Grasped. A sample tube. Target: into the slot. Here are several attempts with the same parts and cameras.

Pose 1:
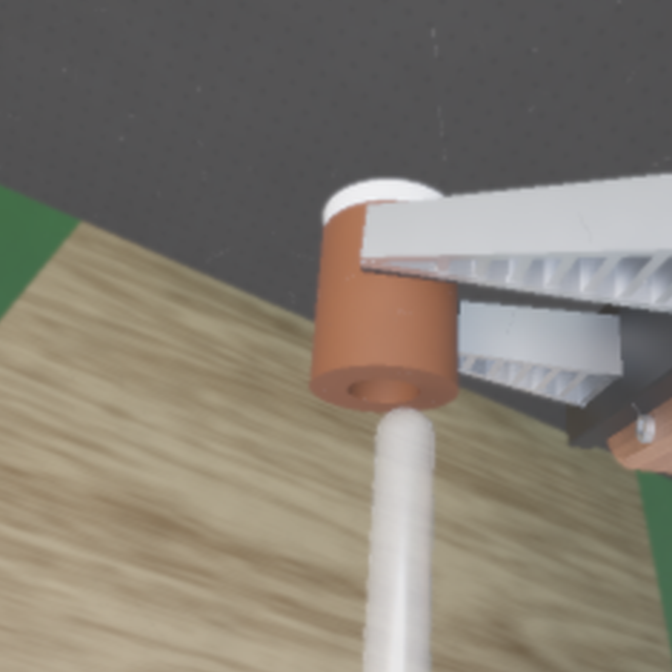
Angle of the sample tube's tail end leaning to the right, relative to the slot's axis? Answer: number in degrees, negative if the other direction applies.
-1
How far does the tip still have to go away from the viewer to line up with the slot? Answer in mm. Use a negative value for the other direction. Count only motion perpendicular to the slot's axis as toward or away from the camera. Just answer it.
+1.4
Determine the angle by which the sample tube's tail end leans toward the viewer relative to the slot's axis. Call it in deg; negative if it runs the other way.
+2
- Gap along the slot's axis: 3.1 mm

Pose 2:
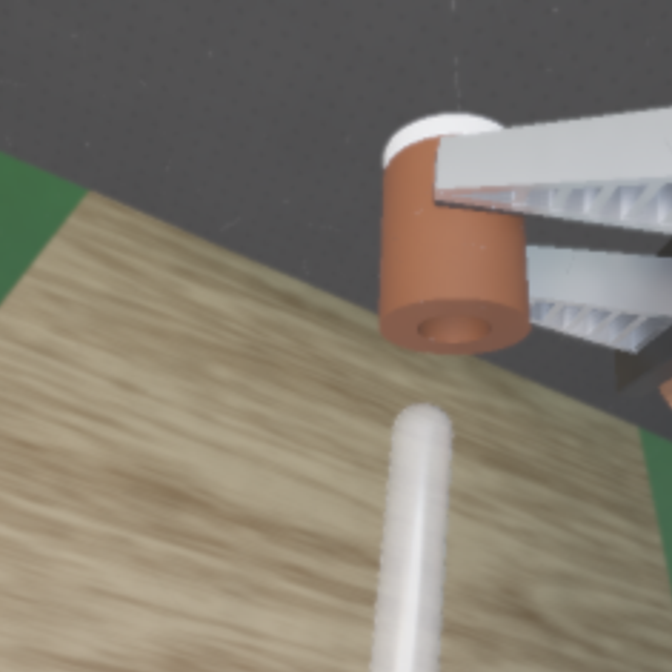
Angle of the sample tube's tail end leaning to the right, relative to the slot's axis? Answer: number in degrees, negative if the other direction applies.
-4
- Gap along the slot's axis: 11.4 mm

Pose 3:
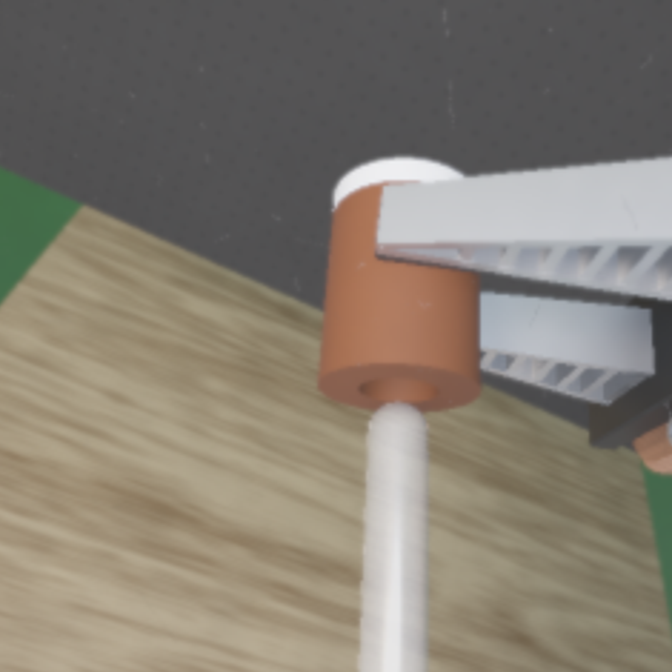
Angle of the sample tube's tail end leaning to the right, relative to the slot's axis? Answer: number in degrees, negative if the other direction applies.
+1
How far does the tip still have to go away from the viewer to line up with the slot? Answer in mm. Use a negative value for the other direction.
-3.8
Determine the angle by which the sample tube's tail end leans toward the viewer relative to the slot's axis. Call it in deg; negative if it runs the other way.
-1
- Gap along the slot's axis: 0.7 mm

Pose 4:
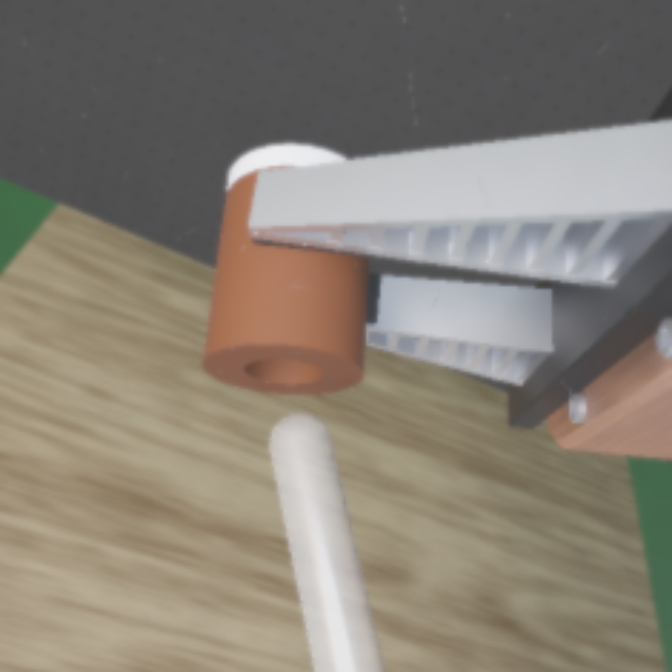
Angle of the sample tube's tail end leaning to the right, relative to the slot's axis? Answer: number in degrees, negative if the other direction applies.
+16
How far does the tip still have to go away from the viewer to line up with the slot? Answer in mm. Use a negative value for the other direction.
-2.7
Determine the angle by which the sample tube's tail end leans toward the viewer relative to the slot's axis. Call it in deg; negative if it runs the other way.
+3
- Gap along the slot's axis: 5.2 mm

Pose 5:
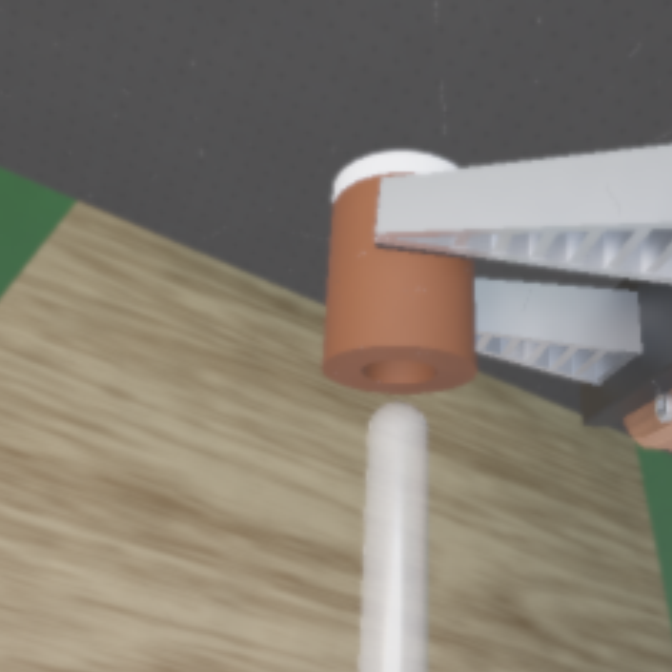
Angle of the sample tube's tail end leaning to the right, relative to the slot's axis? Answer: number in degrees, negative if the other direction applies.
0
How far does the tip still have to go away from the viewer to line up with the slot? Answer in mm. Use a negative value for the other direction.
0.0
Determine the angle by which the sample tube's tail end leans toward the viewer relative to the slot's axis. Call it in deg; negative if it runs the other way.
0
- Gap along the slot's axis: 4.6 mm

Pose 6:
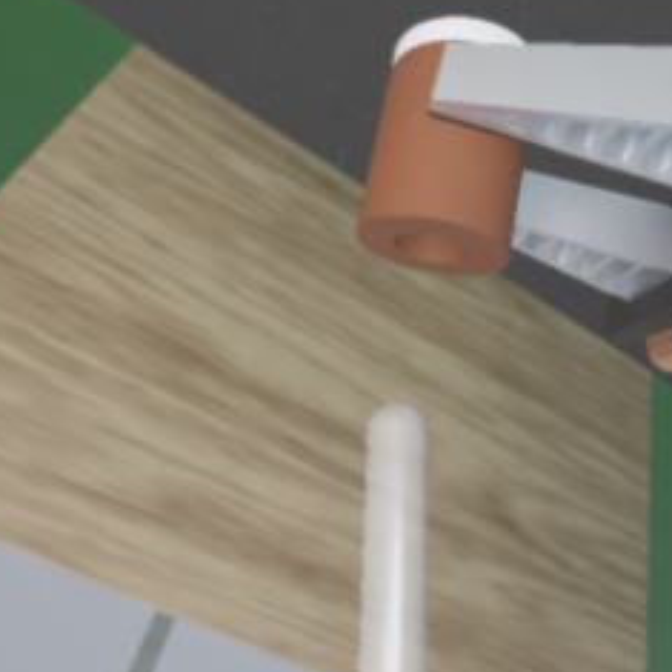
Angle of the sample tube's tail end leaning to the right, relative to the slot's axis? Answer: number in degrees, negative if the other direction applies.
+10
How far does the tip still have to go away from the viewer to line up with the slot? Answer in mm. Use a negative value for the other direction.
-4.4
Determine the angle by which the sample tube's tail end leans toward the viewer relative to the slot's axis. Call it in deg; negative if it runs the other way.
+9
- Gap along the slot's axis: 22.0 mm

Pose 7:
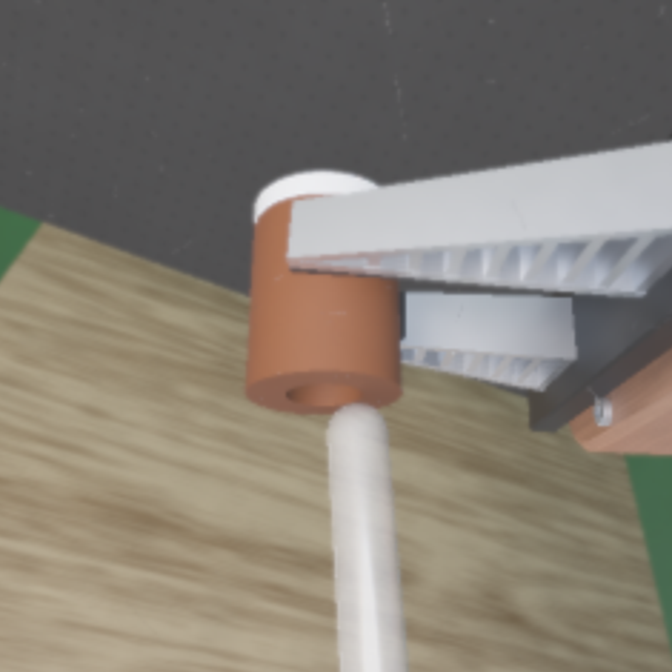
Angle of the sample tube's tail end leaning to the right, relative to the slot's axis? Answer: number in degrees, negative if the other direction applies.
+4
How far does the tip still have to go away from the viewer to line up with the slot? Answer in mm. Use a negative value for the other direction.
+0.8
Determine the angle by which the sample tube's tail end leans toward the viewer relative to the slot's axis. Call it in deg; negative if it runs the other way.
0
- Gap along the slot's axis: 1.7 mm
